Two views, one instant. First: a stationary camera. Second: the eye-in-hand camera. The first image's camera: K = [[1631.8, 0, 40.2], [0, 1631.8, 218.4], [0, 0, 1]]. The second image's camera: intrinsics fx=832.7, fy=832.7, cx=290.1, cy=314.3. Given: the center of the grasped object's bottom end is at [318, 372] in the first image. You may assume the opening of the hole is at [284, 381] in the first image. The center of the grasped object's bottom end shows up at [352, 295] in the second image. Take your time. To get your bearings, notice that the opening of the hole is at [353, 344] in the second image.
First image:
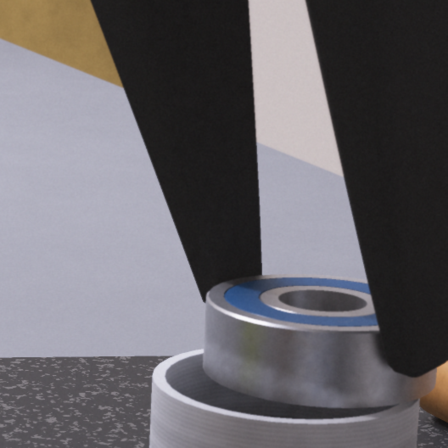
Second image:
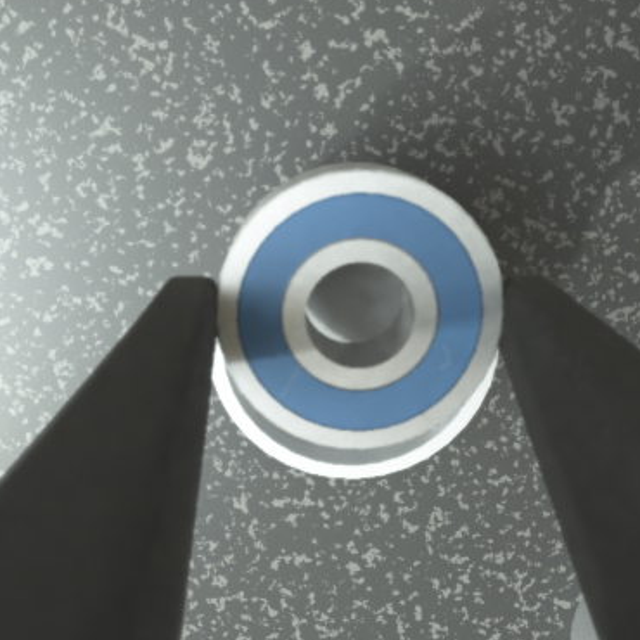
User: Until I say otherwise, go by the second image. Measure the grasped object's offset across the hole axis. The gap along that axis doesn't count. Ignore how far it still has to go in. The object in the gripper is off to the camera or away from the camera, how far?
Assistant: To the camera, 6.1 mm.
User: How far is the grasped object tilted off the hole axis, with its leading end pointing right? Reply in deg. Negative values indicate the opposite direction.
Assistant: 0
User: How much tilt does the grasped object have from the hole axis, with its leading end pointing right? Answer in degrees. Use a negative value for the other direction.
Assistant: 0
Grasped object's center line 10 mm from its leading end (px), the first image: [322, 302]
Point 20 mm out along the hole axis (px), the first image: [293, 238]
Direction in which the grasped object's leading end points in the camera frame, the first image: [-0.03, 0.98, 0.20]
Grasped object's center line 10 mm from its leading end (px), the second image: [359, 315]
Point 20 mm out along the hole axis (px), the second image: [368, 400]
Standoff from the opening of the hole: 0.3 mm
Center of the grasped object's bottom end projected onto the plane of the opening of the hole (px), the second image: [352, 294]
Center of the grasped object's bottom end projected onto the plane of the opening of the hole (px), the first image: [317, 374]
